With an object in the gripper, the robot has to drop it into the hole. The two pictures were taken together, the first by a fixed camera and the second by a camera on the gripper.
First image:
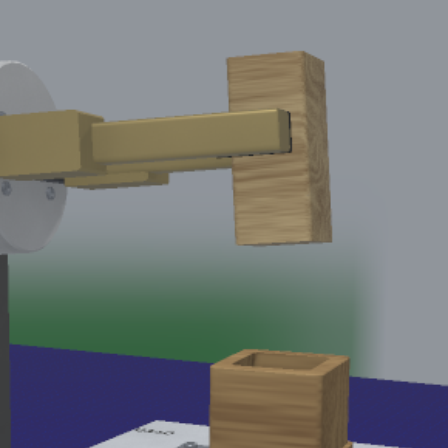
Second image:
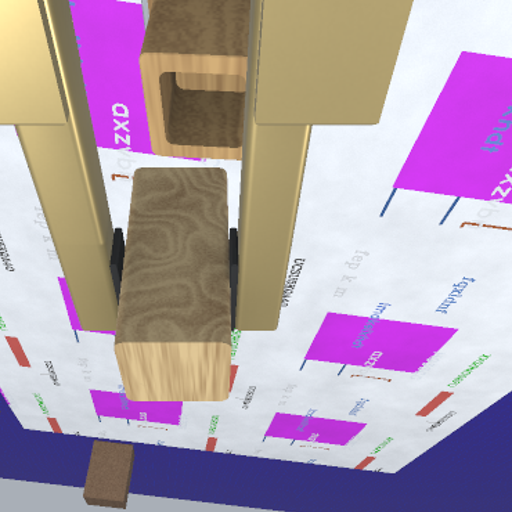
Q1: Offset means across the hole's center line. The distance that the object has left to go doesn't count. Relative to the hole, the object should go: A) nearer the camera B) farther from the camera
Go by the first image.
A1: B

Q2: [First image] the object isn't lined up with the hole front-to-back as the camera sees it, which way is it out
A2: forward, toward the camera

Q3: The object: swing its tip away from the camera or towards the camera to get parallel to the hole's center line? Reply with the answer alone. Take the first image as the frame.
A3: away

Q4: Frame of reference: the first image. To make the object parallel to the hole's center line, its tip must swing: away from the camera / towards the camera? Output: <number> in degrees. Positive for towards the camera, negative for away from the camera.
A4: -7

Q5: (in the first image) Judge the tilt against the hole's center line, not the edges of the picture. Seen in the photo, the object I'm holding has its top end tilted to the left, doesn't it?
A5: Yes
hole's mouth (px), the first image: [281, 361]
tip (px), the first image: [284, 243]
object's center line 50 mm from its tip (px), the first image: [278, 100]
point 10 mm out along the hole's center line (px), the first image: [282, 333]
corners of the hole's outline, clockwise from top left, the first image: [229, 364], [255, 351], [331, 357], [309, 370]
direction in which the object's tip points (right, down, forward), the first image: [0.05, 1.00, 0.06]
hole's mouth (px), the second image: [203, 112]
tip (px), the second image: [182, 205]
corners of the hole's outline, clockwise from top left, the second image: [158, 71], [247, 75], [243, 148], [166, 144]
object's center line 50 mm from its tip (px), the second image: [177, 330]
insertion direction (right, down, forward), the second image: [0.10, -0.89, 0.44]
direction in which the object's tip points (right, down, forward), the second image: [0.00, -0.85, 0.53]
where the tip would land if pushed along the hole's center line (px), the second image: [196, 114]
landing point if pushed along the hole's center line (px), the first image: [282, 362]

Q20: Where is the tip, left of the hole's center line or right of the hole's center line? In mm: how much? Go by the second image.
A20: left, 2.3 mm

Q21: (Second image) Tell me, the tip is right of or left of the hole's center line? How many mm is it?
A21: left, 2.3 mm
